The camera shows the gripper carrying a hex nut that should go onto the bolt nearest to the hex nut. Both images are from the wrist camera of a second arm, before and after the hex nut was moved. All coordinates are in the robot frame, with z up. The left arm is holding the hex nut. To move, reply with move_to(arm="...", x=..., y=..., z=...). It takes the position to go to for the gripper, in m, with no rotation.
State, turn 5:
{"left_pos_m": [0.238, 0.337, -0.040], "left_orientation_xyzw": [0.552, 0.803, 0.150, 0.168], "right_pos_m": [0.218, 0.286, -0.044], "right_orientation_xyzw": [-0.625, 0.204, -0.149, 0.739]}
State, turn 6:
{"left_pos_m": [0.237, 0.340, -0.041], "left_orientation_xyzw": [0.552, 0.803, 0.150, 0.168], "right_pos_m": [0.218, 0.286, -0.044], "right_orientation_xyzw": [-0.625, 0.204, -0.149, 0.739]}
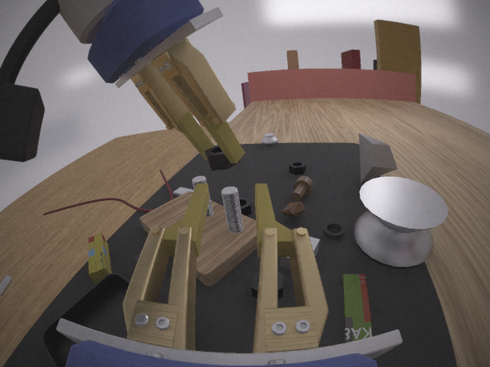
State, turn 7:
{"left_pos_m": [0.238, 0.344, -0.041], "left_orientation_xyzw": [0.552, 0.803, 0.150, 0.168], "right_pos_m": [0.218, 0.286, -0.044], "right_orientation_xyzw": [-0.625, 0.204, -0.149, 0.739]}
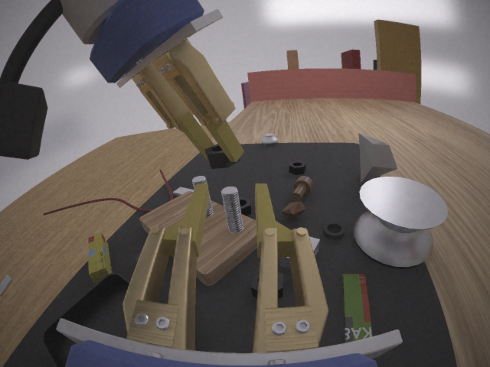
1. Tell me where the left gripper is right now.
[0.238, 0.344, -0.041]

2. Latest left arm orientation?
[0.552, 0.803, 0.150, 0.168]

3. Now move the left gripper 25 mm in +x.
move_to(arm="left", x=0.263, y=0.344, z=-0.041)
